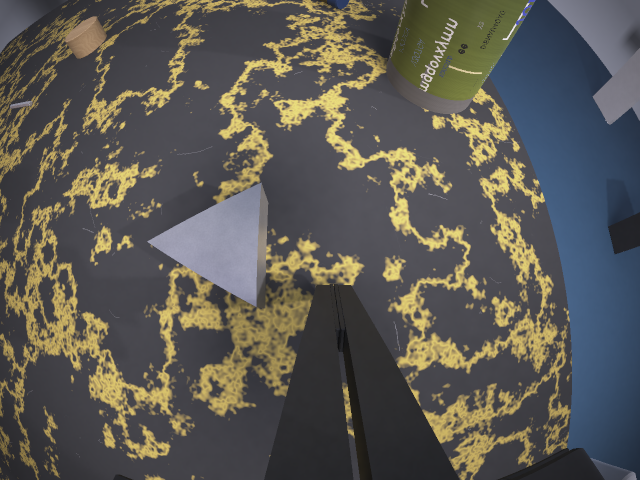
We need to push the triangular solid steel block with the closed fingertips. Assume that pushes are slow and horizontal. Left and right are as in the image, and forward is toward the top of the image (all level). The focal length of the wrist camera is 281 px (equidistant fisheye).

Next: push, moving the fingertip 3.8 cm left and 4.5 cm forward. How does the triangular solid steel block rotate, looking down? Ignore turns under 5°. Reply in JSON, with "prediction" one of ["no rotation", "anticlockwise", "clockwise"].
{"prediction": "anticlockwise"}

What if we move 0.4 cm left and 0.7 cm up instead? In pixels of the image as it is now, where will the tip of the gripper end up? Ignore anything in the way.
(324, 292)
